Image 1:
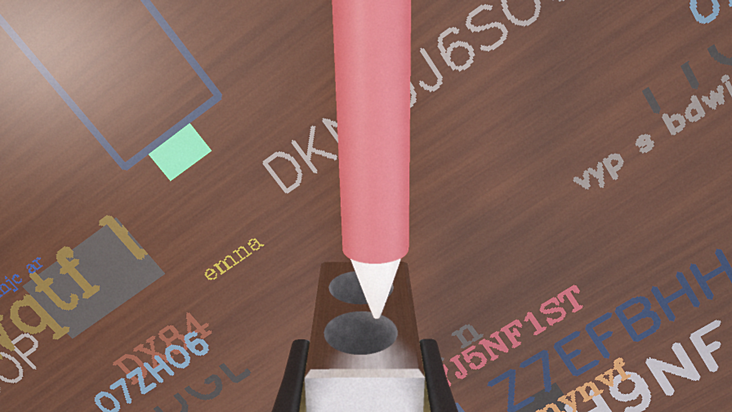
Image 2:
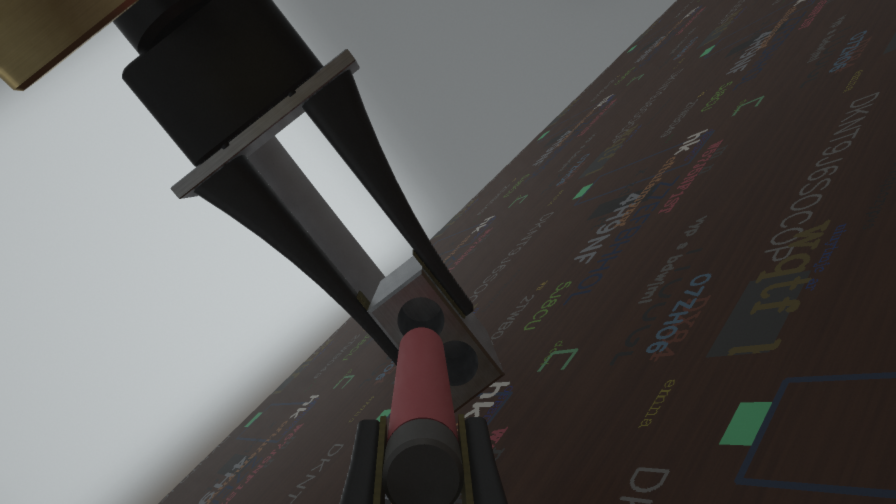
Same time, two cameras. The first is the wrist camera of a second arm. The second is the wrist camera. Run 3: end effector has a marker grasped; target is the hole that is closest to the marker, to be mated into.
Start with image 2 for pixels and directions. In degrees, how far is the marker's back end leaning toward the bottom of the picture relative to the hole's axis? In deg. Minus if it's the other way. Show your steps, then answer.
Leading end at x=421, y=338
50 mm back along its center line: x=421, y=368
If it were straight, that would be at x=420, y=371
The difference has a component of 3.1 px toward the top of the picture
At about 2.86 px/mm, that's 3.1 / 2.86 = 1.1 mm
Its back end leans asin(1.1 / 50) = 1° that way, so its leading end points toward the bottom of the picture
Answer: -1

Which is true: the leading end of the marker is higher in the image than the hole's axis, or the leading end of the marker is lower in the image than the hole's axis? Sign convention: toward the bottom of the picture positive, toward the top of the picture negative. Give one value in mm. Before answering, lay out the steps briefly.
Leading end at x=421, y=338, hole at x=420, y=320
Gap along the axis ≈ 0.8 mm
Pushed straight in, it lands at x=421, y=337
Its miss has a component of 17.3 px toward the bottom of the picture
Scale that way ≈ 2.37 px/mm
Offset = 17.3 / 2.37 = 7.3 mm
Answer: 7.3

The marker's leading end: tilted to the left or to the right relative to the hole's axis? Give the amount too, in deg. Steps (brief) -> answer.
Leading end at x=421, y=338
50 mm back along its center line: x=421, y=368
If it were straight, that would be at x=420, y=371
The difference has a component of 1.2 px to the right
At about 2.93 px/mm, that's 1.2 / 2.93 = 0.4 mm
Its back end leans asin(0.4 / 50) = 0° that way
Answer: 0°
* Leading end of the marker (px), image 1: x=376, y=316
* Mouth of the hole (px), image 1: x=360, y=331
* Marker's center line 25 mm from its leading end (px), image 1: x=375, y=234
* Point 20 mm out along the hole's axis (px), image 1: x=360, y=265
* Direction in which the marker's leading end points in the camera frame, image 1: [0.02, 0.92, 0.40]
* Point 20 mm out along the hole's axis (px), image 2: x=420, y=330
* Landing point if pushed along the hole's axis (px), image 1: x=376, y=319
